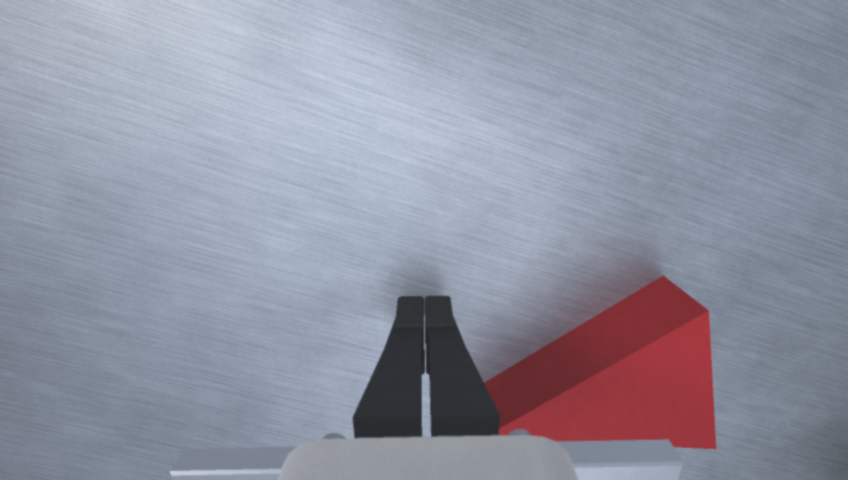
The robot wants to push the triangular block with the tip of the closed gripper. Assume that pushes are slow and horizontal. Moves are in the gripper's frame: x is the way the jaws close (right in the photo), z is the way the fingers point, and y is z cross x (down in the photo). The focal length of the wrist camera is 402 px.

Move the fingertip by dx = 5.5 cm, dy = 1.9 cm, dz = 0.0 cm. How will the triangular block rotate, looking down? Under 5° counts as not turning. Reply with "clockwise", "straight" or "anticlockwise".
anticlockwise
